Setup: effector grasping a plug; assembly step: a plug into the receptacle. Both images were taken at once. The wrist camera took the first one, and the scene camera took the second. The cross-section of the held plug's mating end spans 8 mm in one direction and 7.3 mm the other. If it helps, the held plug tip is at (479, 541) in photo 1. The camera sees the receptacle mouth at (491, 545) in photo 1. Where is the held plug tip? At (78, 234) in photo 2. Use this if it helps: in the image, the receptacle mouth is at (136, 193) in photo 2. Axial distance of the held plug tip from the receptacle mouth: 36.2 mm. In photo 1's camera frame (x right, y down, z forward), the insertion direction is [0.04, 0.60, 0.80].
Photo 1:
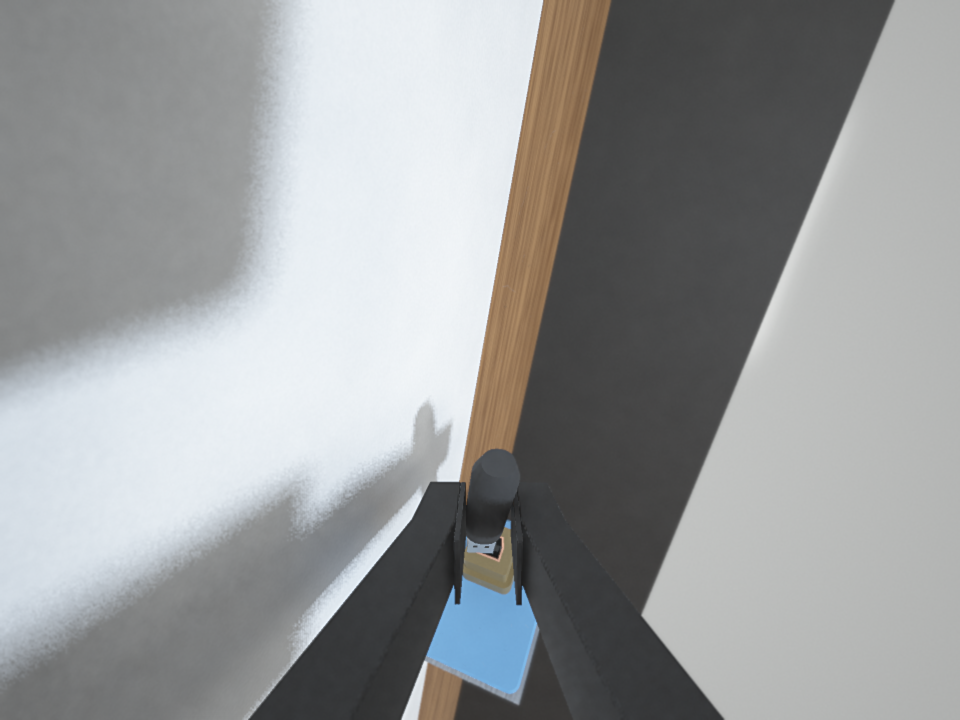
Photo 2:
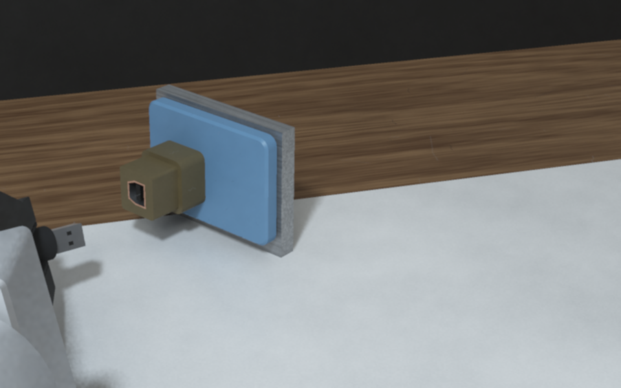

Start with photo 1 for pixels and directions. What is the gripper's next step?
Swing the plug's back end 7.3° left and 3.7° down in the image, pivoting on its leading end. Twist it 20.3° clockwise, as seen from its back end. Shift the plug 2.9 mm right and 8.4 mm up in the image. Then push it straight in.
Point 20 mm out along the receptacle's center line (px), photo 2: (95, 211)
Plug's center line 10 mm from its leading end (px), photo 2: (53, 241)
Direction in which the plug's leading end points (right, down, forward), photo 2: [0.71, -0.21, 0.68]
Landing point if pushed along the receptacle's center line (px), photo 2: (153, 199)
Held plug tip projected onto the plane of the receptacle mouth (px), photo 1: (483, 568)
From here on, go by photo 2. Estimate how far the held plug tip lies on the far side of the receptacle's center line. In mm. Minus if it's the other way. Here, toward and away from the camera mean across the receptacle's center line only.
-7.6
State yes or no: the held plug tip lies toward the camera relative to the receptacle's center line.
Yes
